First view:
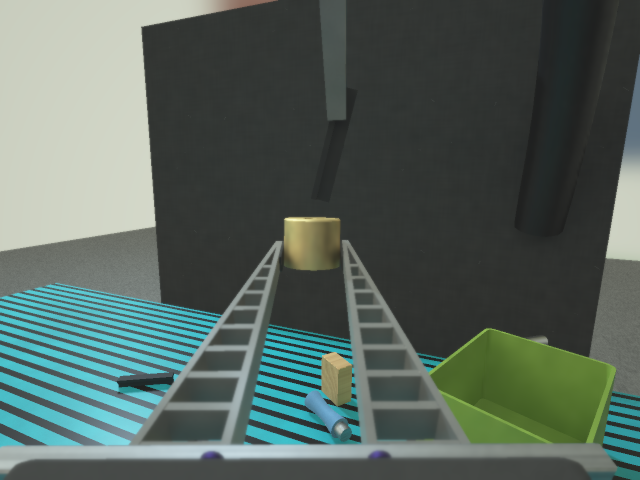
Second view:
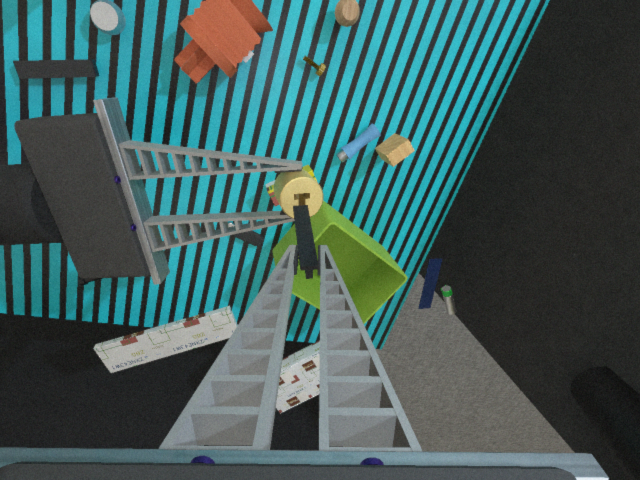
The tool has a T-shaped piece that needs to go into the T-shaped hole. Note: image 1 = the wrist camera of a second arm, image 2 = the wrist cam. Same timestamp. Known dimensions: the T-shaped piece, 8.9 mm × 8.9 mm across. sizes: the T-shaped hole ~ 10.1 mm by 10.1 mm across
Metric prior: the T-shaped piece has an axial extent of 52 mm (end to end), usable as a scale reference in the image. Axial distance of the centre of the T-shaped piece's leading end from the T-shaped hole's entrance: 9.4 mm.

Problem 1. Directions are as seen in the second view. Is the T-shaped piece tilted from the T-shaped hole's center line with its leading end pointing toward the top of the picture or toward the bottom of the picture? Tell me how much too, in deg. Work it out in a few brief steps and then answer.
Leading end at [300, 211]
50 mm back along its center line: [309, 269]
If it were straight, that would be at [324, 248]
The difference has a component of 21.0 px toward the bottom of the picture
At about 1.76 px/mm, that's 21.0 / 1.76 = 11.9 mm
Its back end leans asin(11.9 / 50) = 14° that way, so its leading end points toward the top of the picture
Answer: 14° up

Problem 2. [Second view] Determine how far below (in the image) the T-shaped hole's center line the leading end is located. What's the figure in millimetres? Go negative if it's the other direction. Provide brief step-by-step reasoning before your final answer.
Leading end at [300, 211], T-shaped hole at [302, 201]
Gap along the axis ≈ 9.4 mm
Pushed straight in, it lands at [296, 206]
Its miss has a component of 4.5 px toward the bottom of the picture
Scale that way ≈ 1.49 px/mm
Offset = 4.5 / 1.49 = 3.0 mm
Answer: 3.0

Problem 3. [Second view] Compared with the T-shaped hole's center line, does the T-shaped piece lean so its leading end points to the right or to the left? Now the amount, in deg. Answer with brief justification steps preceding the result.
Leading end at [300, 211]
50 mm back along its center line: [309, 269]
If it were straight, that would be at [324, 248]
The difference has a component of 14.8 px to the left
At about 1.97 px/mm, that's 14.8 / 1.97 = 7.5 mm
Its back end leans asin(7.5 / 50) = 9° that way, so its leading end points to the right
Answer: 9° right

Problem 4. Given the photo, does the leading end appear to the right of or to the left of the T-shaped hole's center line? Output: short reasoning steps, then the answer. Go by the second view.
Leading end at [300, 211], T-shaped hole at [302, 201]
Gap along the axis ≈ 9.4 mm
Pushed straight in, it lands at [296, 206]
Its miss has a component of 5.4 px to the left
Scale that way ≈ 1.55 px/mm
Offset = 5.4 / 1.55 = 3.5 mm
Answer: Left

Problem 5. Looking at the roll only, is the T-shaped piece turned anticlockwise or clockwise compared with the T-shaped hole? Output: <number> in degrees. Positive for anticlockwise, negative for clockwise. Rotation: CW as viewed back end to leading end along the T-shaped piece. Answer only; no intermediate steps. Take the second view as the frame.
2
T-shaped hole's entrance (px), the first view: [314, 218]
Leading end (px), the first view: [320, 199]
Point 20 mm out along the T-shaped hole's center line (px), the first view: [315, 178]
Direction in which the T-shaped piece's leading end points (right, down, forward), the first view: [-0.24, 0.93, 0.27]
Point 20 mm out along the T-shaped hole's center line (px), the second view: [310, 212]
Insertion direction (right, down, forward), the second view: [-0.28, -0.43, 0.86]
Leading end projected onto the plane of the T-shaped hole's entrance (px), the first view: [320, 218]

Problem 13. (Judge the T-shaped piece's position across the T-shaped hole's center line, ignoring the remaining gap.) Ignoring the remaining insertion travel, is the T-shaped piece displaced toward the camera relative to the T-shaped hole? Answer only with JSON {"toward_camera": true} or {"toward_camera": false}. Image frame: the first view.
{"toward_camera": true}

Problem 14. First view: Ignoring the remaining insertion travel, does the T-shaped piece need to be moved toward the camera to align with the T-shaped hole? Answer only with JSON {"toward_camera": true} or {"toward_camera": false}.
{"toward_camera": false}
